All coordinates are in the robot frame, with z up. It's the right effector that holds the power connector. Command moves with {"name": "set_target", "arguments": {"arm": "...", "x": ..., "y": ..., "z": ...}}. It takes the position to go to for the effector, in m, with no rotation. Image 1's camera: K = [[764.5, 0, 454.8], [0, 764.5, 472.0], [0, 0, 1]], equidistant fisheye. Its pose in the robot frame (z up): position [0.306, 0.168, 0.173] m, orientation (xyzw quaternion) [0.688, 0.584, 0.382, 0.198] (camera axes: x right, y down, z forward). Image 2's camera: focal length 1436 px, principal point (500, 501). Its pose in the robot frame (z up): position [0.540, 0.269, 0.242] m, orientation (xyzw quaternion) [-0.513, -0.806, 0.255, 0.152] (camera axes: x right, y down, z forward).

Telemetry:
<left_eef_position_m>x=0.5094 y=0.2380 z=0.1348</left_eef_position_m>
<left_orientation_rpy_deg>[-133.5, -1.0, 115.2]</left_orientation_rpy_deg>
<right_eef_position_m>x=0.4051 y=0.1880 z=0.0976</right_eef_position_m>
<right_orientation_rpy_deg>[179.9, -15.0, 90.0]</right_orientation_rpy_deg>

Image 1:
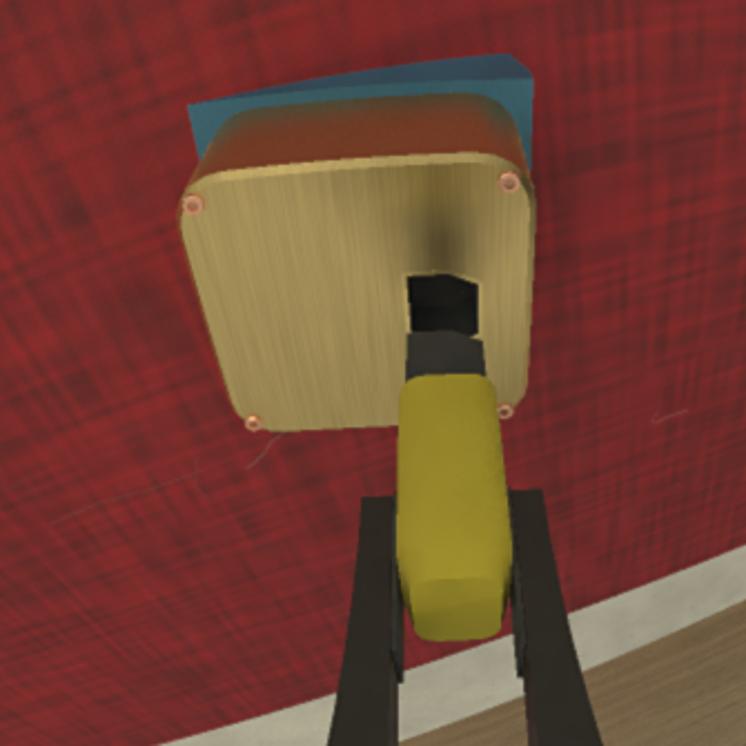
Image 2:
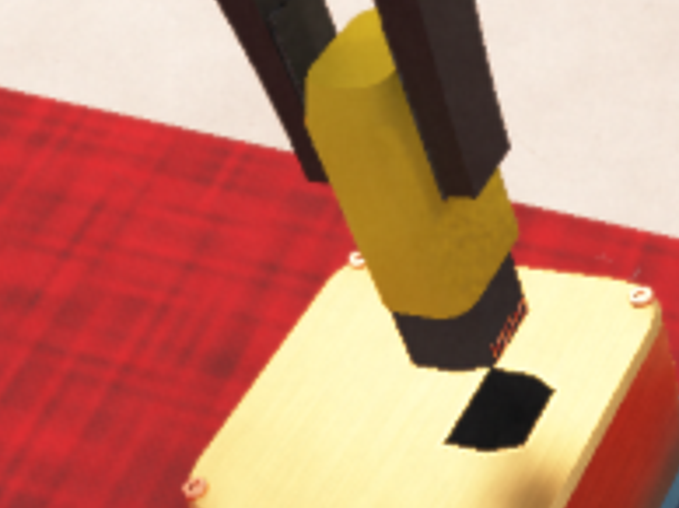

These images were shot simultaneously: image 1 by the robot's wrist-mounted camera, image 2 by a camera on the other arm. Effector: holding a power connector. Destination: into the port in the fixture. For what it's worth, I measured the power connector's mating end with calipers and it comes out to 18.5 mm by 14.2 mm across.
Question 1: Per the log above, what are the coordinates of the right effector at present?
x=0.4051 y=0.1880 z=0.0976
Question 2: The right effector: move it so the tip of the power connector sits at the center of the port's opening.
{"name": "set_target", "arguments": {"arm": "right", "x": 0.4053, "y": 0.1927, "z": 0.0799}}
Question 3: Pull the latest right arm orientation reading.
[179.9, -15.0, 90.0]
